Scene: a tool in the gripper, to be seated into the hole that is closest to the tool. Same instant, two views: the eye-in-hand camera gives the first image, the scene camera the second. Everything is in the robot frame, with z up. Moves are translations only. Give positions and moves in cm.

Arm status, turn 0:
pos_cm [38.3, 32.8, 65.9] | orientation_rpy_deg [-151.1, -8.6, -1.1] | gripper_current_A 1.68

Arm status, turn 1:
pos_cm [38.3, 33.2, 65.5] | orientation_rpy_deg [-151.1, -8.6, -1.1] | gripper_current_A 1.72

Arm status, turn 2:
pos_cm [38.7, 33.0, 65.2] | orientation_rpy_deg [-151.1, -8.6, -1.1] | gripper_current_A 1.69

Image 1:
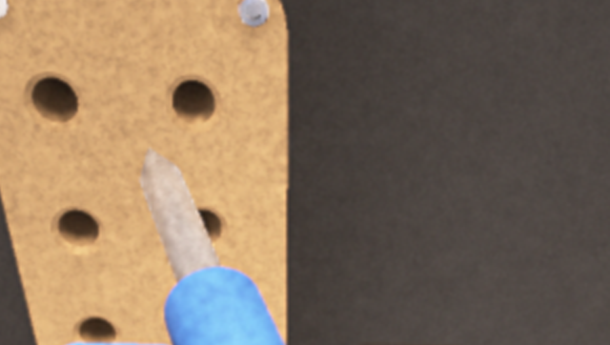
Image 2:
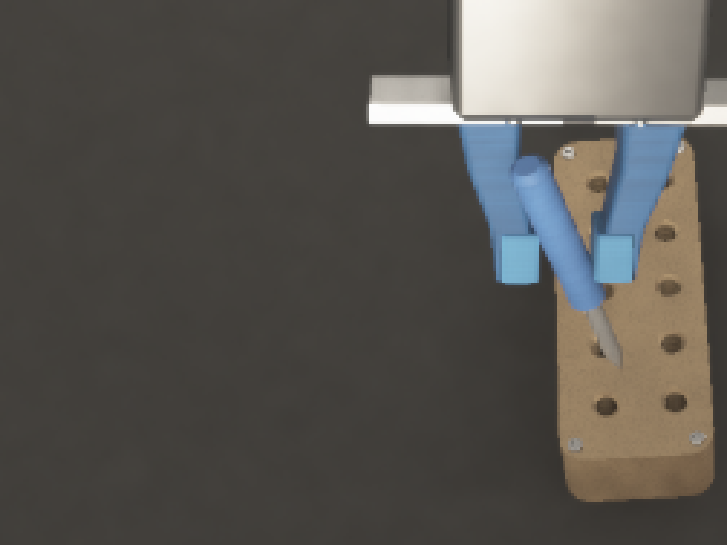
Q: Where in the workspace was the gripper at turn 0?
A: [38.3, 32.8, 65.9]
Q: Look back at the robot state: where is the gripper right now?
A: [38.7, 33.0, 65.2]
